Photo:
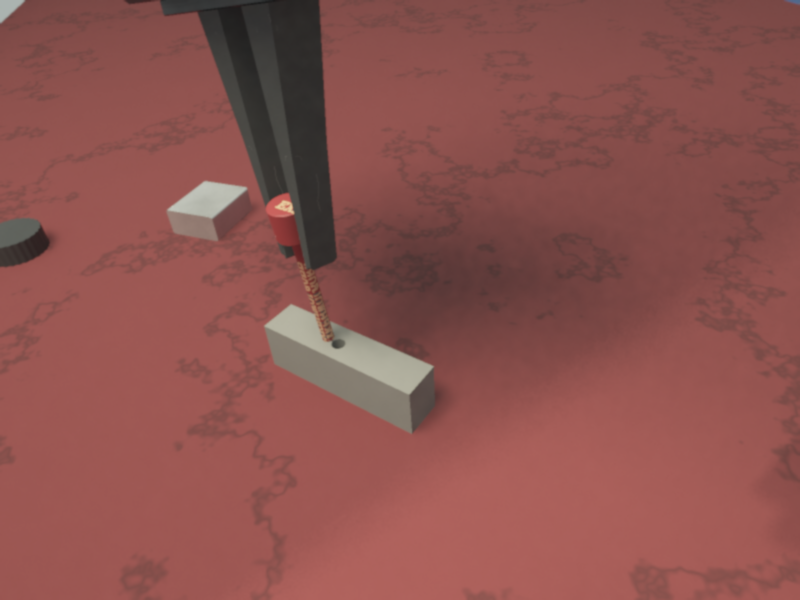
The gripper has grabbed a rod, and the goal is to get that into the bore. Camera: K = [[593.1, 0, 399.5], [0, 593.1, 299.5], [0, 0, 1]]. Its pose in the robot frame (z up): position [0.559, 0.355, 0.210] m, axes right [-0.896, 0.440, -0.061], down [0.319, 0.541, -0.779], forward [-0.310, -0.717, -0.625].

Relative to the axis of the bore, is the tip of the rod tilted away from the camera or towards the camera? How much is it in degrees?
away, 3°

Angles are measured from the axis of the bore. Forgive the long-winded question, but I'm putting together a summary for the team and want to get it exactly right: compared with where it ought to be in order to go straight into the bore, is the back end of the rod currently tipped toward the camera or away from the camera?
Toward

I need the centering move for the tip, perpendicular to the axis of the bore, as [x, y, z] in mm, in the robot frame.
[-2.6, 5.7, 0.0]

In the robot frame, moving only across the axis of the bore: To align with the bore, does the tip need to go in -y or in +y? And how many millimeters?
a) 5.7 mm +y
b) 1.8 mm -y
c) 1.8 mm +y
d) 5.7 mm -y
a

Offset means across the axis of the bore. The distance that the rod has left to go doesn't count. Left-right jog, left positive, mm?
-3.9 mm

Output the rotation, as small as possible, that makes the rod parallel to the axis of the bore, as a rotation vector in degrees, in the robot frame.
[2, -6, 0]

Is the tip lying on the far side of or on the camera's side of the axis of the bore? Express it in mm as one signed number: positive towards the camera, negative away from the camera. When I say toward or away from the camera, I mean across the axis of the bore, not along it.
-4.8

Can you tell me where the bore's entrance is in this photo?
(338, 344)

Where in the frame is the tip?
(328, 338)

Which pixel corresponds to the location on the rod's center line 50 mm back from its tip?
(301, 254)

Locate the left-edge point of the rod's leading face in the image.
(322, 339)

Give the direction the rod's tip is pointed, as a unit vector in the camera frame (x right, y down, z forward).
[0.14, 0.73, 0.67]

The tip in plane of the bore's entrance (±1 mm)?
yes

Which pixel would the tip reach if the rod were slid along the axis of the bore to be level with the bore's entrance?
(328, 338)
